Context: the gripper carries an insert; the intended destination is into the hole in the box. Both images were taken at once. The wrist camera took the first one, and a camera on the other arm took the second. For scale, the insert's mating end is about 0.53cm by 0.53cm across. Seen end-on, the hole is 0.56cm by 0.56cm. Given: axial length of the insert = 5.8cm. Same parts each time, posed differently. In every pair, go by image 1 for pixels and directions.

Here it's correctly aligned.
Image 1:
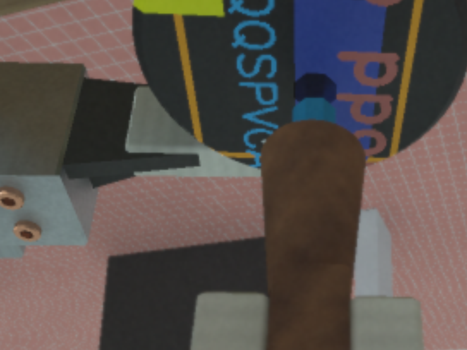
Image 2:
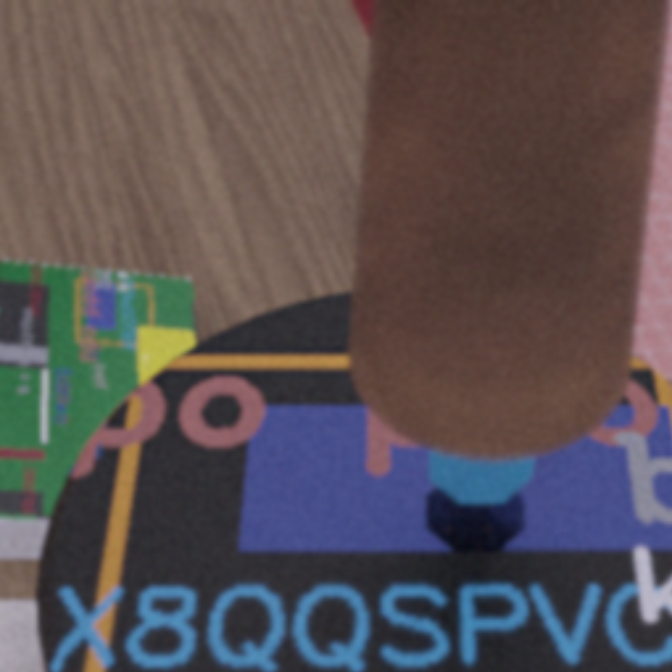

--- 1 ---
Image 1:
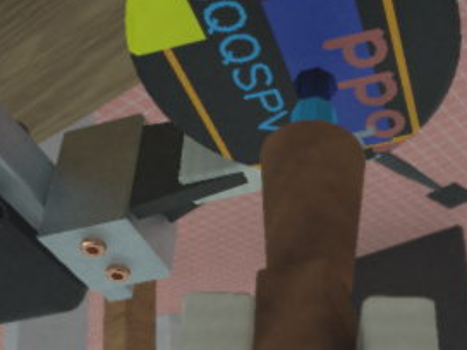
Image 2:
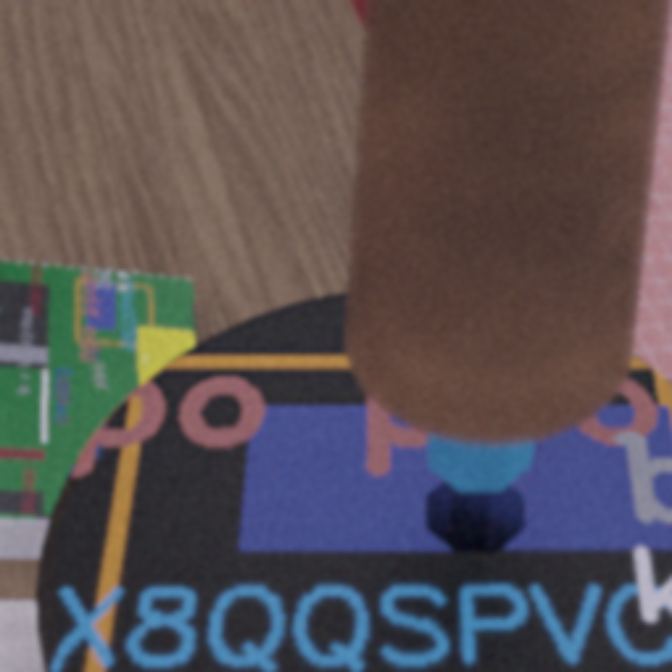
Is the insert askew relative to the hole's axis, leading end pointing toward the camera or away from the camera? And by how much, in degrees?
0°

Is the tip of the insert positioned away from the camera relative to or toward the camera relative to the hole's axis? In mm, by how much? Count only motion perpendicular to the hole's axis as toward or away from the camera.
0 mm

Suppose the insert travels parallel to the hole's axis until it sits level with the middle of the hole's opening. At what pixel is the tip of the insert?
[315, 85]

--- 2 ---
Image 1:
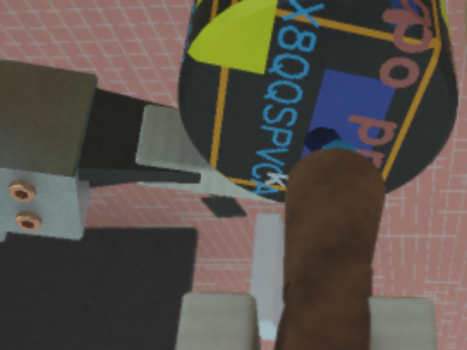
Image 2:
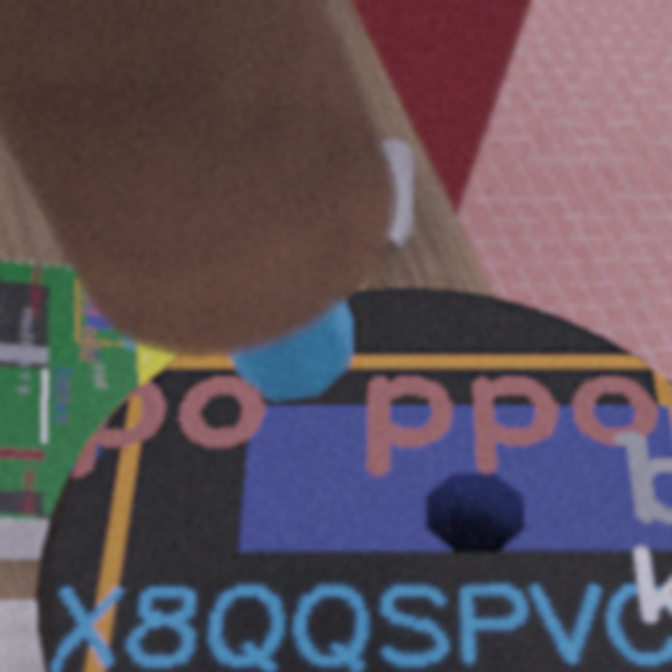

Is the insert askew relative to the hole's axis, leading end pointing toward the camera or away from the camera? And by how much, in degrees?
13° away

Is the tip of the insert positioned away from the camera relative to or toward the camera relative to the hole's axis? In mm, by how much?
9 mm toward

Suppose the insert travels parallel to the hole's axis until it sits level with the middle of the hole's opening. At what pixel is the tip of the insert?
[339, 97]
